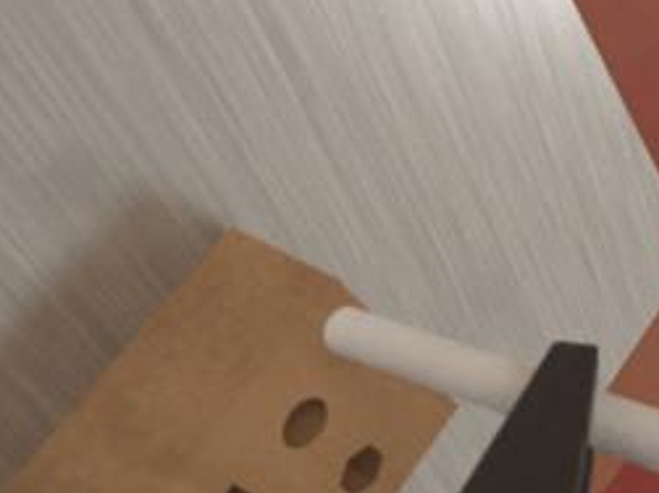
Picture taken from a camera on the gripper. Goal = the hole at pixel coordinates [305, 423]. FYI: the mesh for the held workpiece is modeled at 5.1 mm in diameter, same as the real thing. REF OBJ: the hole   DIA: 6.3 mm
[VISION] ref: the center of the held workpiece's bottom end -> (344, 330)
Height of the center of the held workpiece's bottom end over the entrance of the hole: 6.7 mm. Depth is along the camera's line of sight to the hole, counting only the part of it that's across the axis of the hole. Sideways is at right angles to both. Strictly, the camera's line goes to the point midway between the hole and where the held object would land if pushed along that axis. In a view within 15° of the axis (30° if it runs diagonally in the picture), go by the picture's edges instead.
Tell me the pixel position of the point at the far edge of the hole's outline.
(321, 431)
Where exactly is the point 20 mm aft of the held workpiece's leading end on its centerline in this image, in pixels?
(470, 374)
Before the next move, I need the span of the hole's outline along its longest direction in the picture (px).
58
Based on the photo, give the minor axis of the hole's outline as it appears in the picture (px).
37
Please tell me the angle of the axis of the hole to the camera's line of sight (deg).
48.6
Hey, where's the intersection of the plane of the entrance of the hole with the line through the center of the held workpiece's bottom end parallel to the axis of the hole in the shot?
(303, 308)
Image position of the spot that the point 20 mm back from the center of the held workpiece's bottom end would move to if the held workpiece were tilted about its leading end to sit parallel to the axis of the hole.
(479, 400)
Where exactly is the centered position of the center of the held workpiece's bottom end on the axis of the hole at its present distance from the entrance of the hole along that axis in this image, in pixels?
(344, 446)
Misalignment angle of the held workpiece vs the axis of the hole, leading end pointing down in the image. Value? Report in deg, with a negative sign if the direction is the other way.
4.8
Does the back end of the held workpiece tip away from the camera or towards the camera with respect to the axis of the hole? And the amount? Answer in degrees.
8.5° towards
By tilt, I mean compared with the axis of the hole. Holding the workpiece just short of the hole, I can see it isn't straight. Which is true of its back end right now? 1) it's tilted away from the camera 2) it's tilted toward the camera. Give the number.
2
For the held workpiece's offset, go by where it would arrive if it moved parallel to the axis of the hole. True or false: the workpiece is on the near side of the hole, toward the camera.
True
